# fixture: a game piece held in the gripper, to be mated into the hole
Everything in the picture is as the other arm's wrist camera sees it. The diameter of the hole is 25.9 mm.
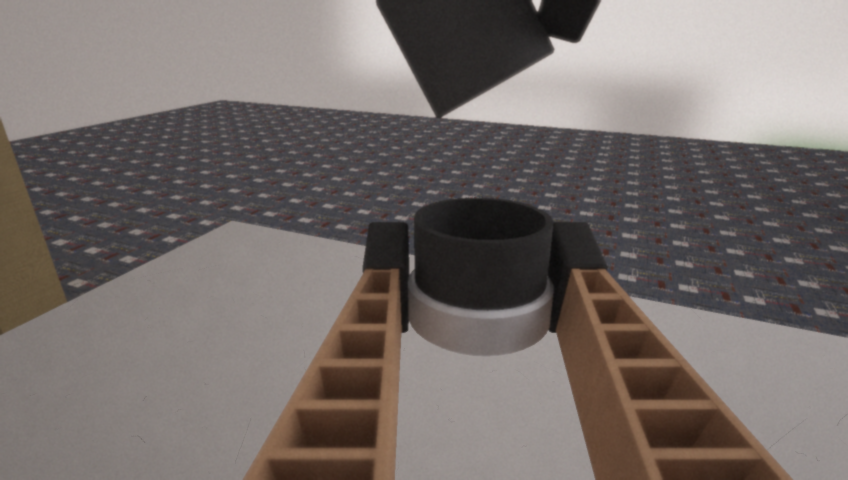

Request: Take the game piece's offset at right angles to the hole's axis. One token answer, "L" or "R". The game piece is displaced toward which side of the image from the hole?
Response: R
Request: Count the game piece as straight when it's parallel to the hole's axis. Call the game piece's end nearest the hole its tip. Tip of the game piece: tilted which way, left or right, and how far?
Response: 30° to the right
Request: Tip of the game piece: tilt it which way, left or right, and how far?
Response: 30° to the left
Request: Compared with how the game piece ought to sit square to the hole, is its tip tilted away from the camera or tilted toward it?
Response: Toward it
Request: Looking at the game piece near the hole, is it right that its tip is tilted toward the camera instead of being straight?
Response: Yes
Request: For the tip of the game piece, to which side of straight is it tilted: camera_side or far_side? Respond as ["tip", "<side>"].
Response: ["tip", "camera_side"]
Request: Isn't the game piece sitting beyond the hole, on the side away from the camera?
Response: No
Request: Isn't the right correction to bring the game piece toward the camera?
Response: No
